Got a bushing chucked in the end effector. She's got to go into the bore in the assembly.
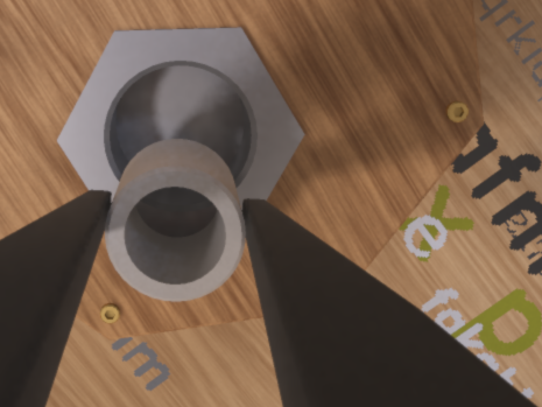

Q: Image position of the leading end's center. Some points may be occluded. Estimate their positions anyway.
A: (177, 196)
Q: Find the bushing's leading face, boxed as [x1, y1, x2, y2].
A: [118, 139, 235, 252]
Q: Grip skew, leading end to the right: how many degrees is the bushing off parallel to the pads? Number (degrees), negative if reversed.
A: 0
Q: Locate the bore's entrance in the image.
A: (180, 137)
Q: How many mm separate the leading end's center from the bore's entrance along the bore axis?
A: Hard to tell from nearly end-on: roughly 0 to 12 mm. A side view would settle it.
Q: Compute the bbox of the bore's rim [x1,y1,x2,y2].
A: [109, 66, 251, 206]
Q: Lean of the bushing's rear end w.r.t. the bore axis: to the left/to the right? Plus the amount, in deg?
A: Left, 1°
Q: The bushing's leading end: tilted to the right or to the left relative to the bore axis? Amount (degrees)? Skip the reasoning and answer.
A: Right, 1°
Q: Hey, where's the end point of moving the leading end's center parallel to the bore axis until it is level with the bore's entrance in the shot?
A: (177, 196)
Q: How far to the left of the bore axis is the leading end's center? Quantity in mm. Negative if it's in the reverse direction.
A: 1
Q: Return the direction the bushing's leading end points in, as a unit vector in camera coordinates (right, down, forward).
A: [0.03, -0.17, 0.99]
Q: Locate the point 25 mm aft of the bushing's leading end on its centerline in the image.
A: (175, 228)
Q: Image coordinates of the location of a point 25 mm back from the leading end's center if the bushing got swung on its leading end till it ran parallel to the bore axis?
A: (177, 228)
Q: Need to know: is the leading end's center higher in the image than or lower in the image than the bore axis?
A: Lower
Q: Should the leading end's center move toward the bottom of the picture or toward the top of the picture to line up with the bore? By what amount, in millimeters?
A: Up, 14 mm
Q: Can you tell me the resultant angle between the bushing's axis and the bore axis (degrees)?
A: 1°
